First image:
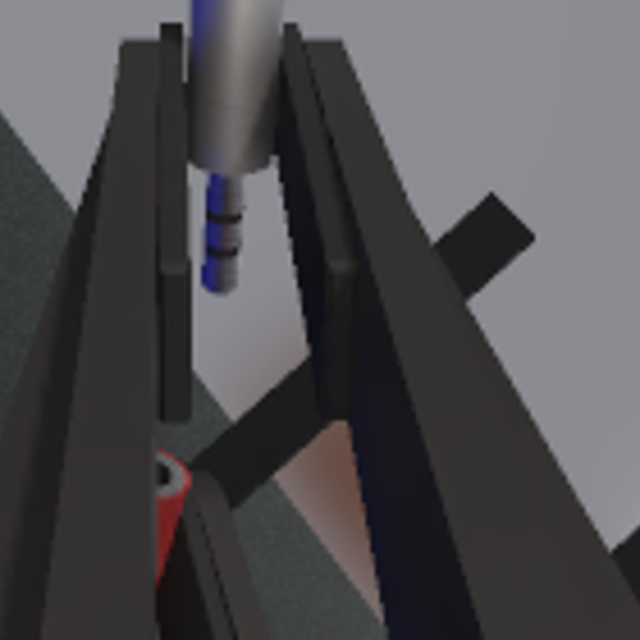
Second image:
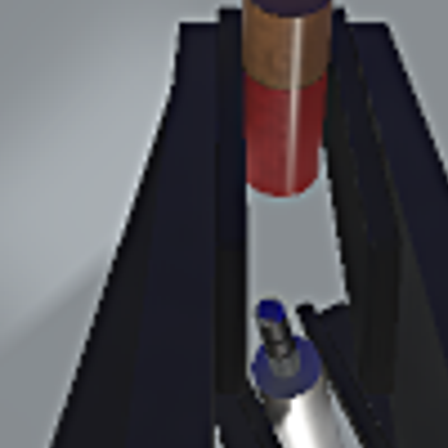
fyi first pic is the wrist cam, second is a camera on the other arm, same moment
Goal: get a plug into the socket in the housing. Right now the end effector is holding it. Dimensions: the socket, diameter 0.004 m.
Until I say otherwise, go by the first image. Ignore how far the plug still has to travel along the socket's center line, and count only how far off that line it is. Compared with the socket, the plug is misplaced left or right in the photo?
Right
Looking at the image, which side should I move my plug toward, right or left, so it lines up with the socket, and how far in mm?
Left, 1.2 mm
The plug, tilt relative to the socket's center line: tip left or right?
Right
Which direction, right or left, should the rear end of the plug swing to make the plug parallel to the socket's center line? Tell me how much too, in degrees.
11 degrees right
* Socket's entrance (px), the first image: (152,472)
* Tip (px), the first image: (219,288)
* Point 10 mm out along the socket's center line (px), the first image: (176,392)
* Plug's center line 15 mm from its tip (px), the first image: (228,145)
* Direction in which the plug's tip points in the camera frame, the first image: [-0.04, 0.94, 0.35]
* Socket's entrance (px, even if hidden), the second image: (279,165)
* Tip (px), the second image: (268,309)
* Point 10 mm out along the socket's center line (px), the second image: (276,227)
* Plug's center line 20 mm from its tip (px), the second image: (293,387)
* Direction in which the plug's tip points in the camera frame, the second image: [-0.18, -0.63, -0.76]
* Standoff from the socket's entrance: 23.2 mm
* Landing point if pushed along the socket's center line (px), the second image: (274,175)
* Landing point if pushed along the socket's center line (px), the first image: (162,481)
